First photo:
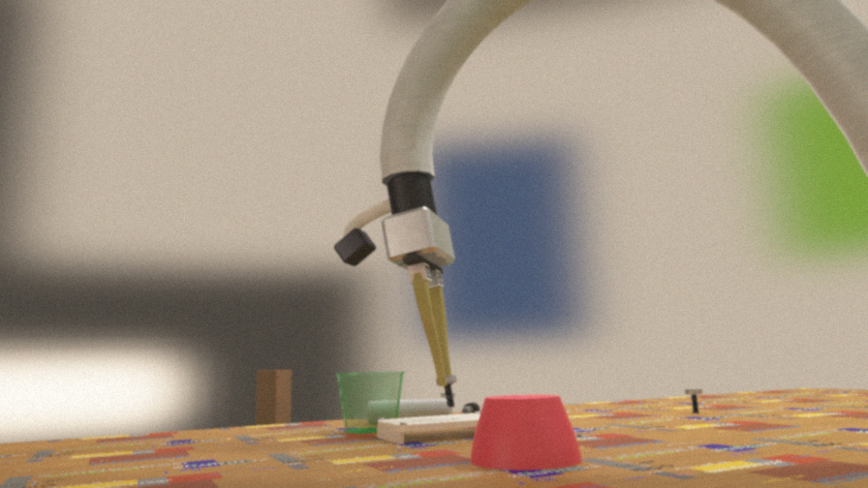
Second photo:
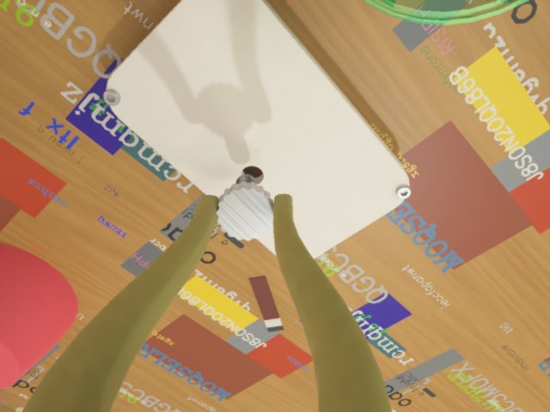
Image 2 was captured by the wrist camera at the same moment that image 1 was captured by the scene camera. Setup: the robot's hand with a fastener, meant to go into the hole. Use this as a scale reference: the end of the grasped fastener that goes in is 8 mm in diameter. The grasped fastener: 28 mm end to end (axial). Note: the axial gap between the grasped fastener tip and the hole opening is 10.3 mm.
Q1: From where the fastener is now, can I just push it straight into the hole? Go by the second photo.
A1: Not yet. Swing the fastener's back end 3° left and 11° farther from the camera, pivoting on its leading end. Shift the fastener 2 mm right and 2 mm farther from the camera. Then slide it straight in.
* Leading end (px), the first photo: (451, 407)
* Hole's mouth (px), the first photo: (455, 419)
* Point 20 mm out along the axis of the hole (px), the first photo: (454, 396)
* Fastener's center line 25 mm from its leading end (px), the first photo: (446, 380)
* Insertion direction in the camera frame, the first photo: [0.03, 0.98, -0.19]
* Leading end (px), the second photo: (245, 183)
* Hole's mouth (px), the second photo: (252, 175)
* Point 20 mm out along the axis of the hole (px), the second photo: (248, 203)
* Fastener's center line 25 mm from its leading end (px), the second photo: (245, 210)
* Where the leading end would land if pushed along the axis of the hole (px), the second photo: (248, 169)
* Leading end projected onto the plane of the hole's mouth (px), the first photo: (452, 419)
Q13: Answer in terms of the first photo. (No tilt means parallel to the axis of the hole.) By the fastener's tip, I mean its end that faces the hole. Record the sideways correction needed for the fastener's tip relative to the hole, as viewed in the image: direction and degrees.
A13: Left, 9°
